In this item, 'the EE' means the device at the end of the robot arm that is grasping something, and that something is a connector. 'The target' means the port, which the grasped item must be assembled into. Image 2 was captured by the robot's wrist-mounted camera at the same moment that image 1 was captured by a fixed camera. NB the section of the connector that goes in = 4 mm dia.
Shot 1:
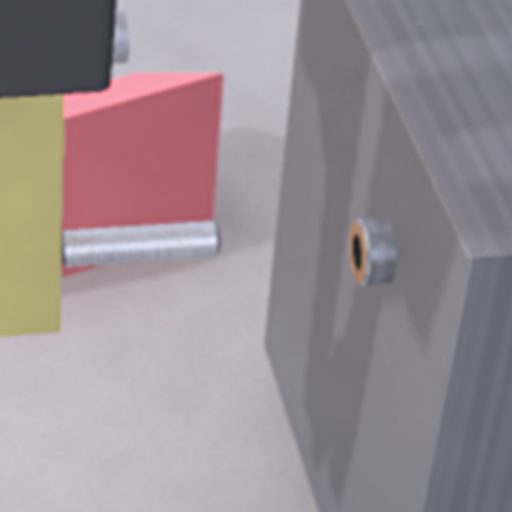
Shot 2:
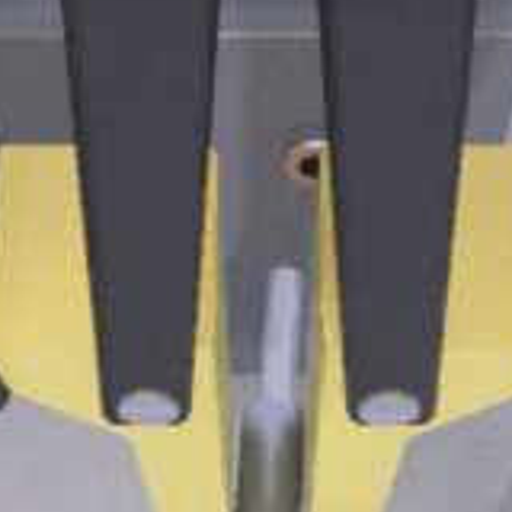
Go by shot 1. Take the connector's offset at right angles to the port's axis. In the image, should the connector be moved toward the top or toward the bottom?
Bottom

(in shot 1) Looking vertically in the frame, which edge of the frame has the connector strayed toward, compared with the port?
The top edge

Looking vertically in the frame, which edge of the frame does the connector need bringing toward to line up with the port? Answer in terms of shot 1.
The bottom edge

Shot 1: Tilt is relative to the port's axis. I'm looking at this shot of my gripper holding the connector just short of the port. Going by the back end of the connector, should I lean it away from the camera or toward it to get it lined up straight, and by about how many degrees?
Toward the camera, 5°

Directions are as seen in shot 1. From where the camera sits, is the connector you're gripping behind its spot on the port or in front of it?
Behind

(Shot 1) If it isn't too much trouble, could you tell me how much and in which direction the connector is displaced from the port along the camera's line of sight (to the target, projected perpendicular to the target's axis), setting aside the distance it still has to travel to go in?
3 mm away from the camera

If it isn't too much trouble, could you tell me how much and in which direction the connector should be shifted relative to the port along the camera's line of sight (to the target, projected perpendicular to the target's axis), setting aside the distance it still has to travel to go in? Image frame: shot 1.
3 mm toward the camera
